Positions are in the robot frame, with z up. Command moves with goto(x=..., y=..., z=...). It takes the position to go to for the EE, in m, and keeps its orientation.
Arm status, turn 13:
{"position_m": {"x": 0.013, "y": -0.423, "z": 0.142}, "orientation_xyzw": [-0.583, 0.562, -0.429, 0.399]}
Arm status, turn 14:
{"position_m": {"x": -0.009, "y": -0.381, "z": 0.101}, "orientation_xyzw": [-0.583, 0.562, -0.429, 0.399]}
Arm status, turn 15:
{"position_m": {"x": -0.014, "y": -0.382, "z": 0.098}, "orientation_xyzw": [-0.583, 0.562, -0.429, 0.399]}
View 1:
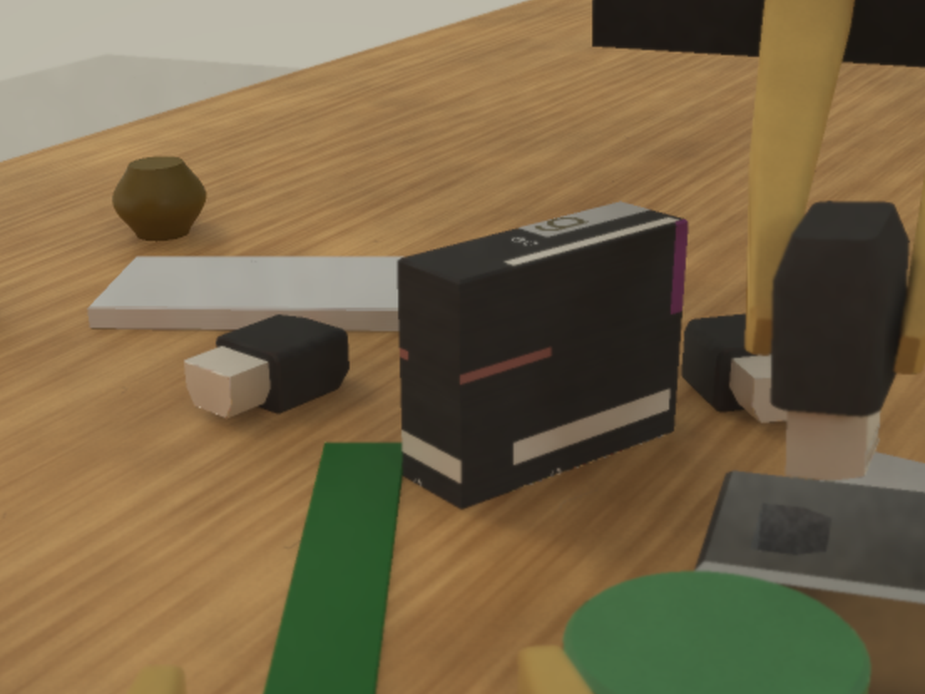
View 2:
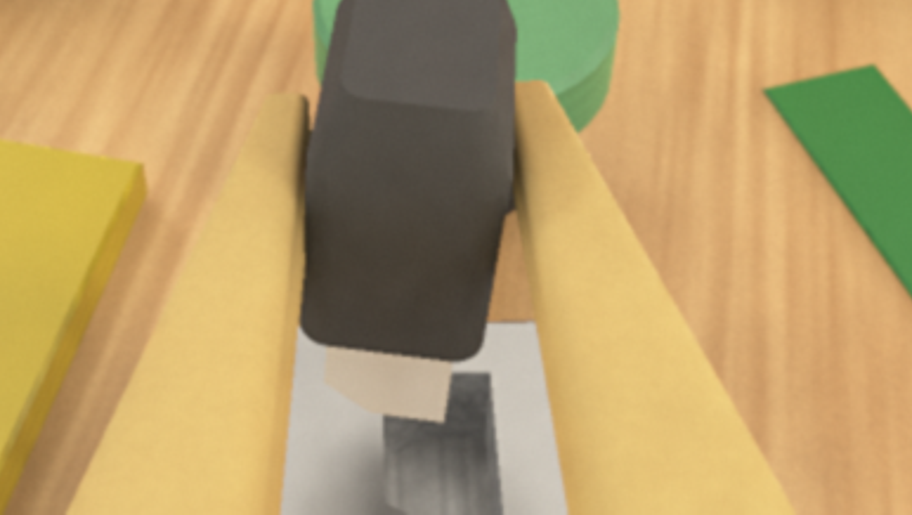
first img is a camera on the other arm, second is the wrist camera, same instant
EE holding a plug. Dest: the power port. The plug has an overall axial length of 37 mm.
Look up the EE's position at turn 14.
{"x": -0.009, "y": -0.381, "z": 0.101}
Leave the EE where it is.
goto(x=-0.014, y=-0.382, z=0.098)
